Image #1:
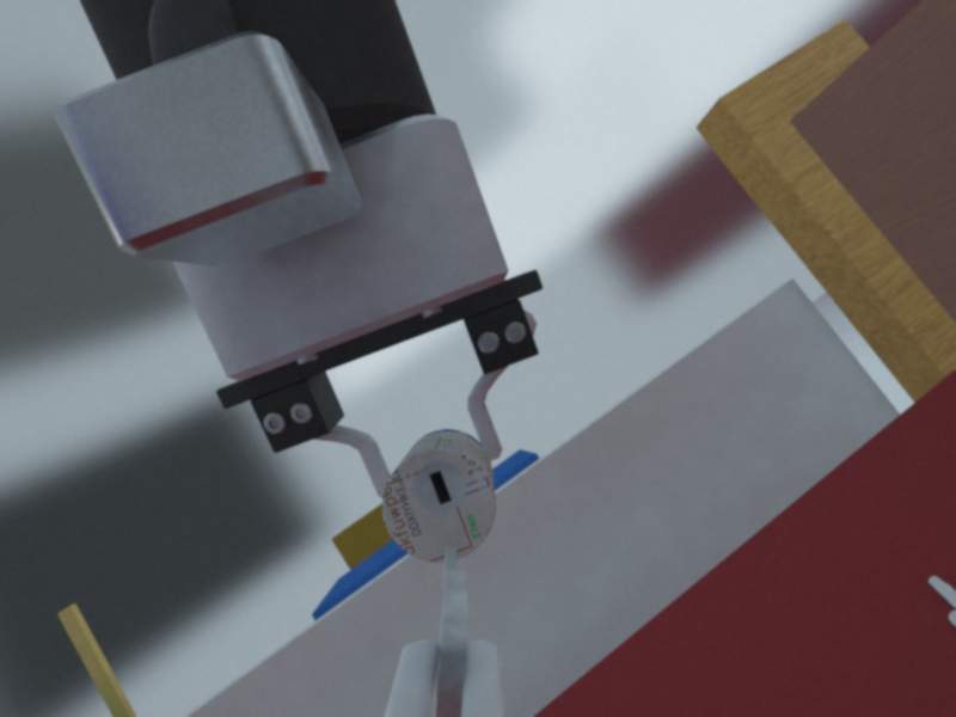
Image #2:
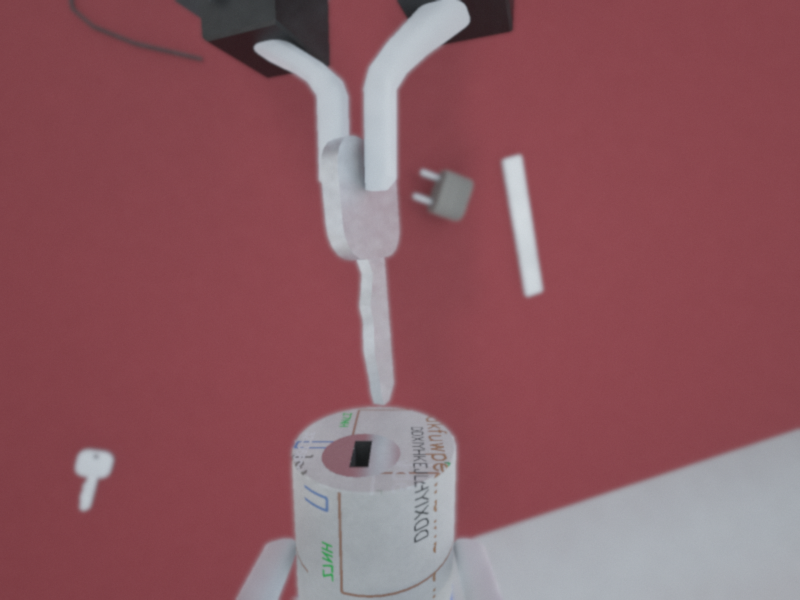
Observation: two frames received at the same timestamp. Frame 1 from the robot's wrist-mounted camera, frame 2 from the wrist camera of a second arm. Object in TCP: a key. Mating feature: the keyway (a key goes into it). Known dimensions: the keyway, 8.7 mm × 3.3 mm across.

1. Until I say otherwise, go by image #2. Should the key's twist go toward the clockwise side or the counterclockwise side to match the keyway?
counterclockwise
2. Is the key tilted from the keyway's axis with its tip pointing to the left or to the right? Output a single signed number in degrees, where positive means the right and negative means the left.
+4
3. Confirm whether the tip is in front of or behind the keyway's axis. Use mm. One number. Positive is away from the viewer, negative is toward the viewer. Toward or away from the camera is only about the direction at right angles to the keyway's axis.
+15.6
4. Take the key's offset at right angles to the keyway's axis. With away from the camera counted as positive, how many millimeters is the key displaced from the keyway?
15.6 mm
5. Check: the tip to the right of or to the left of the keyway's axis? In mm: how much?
4.1 mm right
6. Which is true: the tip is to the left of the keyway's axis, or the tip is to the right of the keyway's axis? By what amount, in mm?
4.1 mm right
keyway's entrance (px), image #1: [440, 487]
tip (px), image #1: [450, 550]
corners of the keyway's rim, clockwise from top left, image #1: [428, 474], [440, 470], [451, 500], [440, 504]
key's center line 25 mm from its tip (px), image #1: [450, 600]
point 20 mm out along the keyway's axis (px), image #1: [432, 513]
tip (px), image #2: [381, 402]
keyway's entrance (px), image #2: [361, 453]
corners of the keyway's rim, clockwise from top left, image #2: [355, 440], [372, 440], [368, 467], [348, 467]
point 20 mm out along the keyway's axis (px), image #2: [359, 344]
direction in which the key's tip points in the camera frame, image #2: [0.07, 0.99, 0.15]
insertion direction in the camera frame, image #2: [0.00, 0.99, 0.15]
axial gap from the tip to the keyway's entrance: 2.7 mm
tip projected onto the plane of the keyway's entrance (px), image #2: [381, 413]
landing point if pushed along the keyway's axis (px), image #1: [451, 546]
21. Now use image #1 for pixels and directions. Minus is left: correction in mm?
-6.3 mm
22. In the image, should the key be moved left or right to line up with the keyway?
Left
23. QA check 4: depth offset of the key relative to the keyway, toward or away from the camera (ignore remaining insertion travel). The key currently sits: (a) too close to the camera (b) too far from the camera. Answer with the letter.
b
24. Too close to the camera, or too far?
Too far.
